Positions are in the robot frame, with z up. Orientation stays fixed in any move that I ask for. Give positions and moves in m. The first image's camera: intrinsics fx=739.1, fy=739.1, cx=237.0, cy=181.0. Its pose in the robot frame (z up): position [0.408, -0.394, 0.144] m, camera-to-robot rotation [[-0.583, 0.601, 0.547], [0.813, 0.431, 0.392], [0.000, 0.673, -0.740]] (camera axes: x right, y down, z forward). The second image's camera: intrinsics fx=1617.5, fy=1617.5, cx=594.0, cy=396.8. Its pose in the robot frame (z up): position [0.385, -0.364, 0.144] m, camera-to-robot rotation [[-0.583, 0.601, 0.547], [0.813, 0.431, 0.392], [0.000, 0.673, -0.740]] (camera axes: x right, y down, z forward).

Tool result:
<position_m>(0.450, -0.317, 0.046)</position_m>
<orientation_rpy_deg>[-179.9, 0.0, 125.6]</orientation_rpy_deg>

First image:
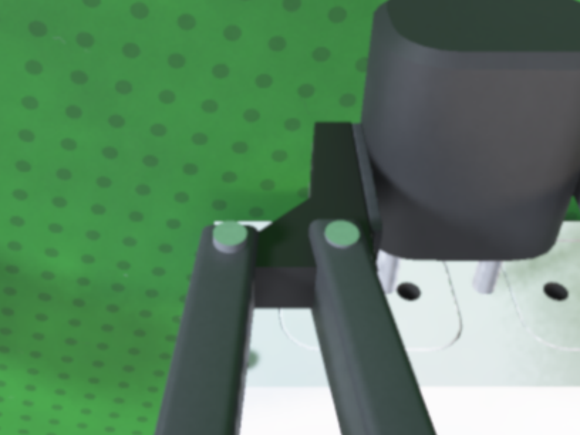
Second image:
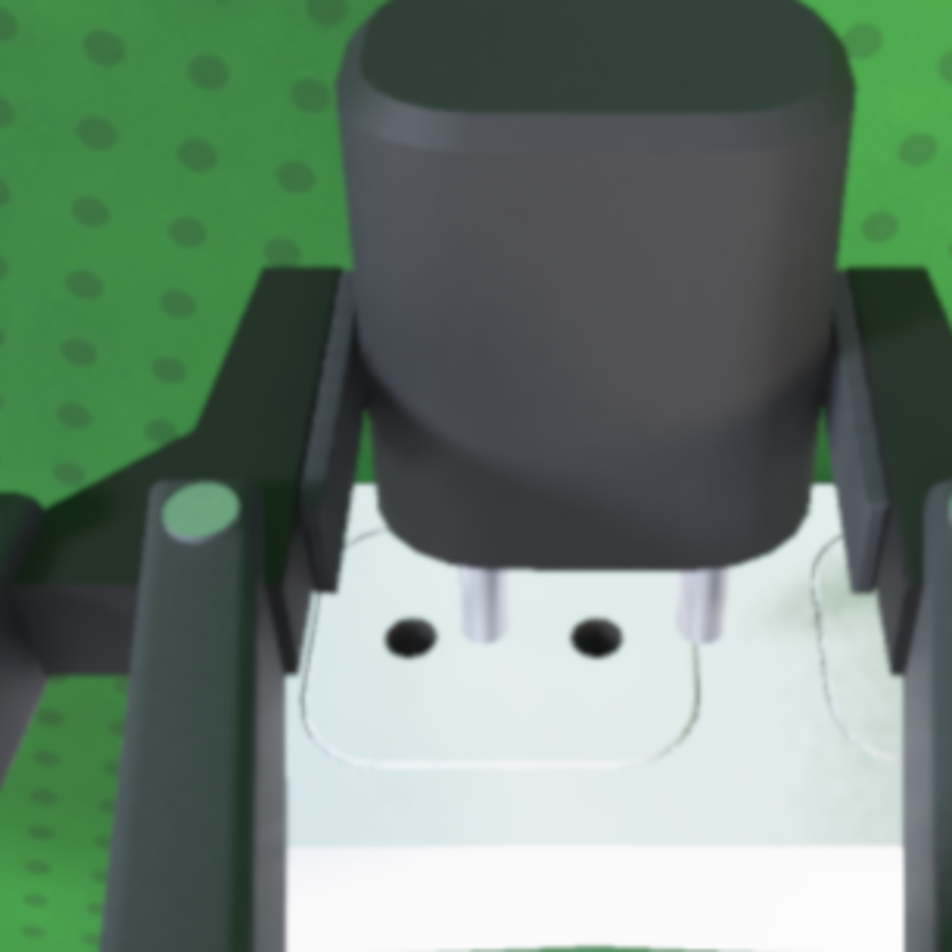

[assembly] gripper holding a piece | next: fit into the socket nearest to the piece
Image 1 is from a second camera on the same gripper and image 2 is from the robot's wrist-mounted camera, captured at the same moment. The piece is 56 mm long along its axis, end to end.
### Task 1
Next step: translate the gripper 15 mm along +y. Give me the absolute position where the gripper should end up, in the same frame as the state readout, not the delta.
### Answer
(0.450, -0.302, 0.046)
